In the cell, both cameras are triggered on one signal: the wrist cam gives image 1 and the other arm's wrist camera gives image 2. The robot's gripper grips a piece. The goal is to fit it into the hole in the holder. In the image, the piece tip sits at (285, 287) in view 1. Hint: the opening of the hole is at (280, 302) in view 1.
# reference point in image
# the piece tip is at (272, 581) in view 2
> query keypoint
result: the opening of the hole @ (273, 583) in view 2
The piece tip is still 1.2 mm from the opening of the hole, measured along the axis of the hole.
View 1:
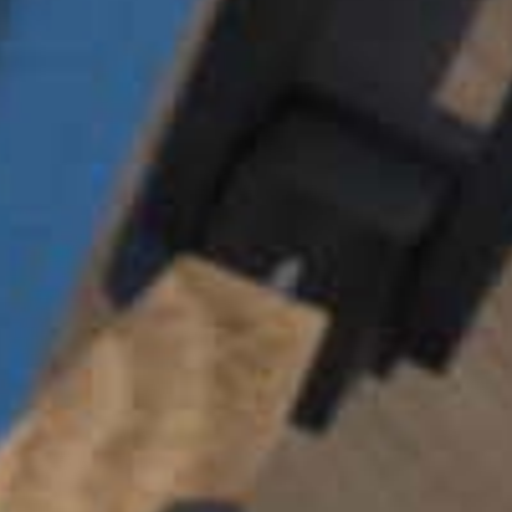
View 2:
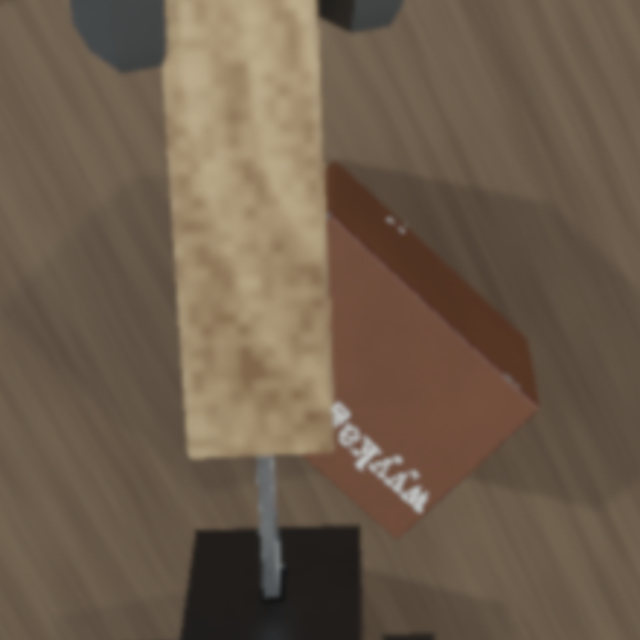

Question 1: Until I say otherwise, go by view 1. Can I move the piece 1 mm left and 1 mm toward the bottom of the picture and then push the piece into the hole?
Yes. It's already straight, so go ahead.
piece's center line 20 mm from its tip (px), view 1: (191, 398)
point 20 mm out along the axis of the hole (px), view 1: (187, 413)
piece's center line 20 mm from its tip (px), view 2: (258, 328)
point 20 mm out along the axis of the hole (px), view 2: (260, 334)
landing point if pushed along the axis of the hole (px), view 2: (273, 595)
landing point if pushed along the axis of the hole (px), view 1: (289, 282)
